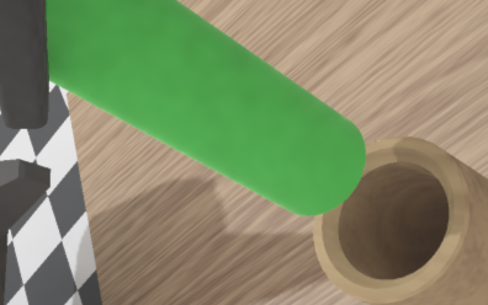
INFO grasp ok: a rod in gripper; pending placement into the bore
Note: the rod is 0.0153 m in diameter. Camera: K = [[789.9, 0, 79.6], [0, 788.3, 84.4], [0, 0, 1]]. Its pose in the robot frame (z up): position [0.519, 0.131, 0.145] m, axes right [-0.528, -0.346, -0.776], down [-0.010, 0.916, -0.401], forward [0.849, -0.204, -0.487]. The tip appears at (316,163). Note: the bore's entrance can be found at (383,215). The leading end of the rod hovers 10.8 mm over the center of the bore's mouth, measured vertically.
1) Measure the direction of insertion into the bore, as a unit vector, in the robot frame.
[0.00, 0.00, -1.00]
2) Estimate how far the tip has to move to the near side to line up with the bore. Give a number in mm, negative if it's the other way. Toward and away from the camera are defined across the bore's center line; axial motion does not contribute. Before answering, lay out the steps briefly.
Tip at (316,163), bore at (383,215)
Gap along the axis ≈ 10.8 mm
Pushed straight in, it lands at (362,189)
Its miss has a component of 31.0 px to the far side
Scale that way ≈ 5.8 px/mm
Offset = 31.0 / 5.8 = 5.3 mm
Answer: 5.3
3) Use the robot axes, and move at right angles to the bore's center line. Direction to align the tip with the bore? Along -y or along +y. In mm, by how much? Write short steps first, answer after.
Move toward the bottom of the picture ≈ 1.8 mm, along [0.29, 0.96, 0.00]
Move to the far side ≈ -5.3 mm, along [0.96, -0.29, 0.00]
y: 1.8 × 0.96 + -5.3 × -0.29 = 3.3 mm
Answer: 3.3 mm +y
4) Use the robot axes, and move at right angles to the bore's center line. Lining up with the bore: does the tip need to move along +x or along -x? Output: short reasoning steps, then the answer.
Move toward the bottom of the picture ≈ 1.8 mm, along [0.29, 0.96, 0.00]
Move to the far side ≈ -5.3 mm, along [0.96, -0.29, 0.00]
x: 1.8 × 0.29 + -5.3 × 0.96 = -4.6 mm
Answer: -x
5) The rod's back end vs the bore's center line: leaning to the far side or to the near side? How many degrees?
4° to the near side
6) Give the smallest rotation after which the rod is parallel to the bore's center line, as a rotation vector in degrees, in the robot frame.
[-1, 4, 0]
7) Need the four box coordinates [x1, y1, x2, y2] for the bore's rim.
[331, 157, 441, 276]
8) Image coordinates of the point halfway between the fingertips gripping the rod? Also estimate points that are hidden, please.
(31,36)
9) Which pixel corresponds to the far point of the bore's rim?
(340,191)
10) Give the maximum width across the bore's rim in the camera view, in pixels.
123
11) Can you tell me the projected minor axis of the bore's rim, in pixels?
105
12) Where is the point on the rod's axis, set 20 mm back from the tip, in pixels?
(225,107)
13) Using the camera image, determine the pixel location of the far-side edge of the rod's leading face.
(279,144)
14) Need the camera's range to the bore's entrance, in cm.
12.1 cm
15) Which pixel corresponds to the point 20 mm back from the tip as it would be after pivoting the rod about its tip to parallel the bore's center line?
(217,108)
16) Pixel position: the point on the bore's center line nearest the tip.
(336,189)
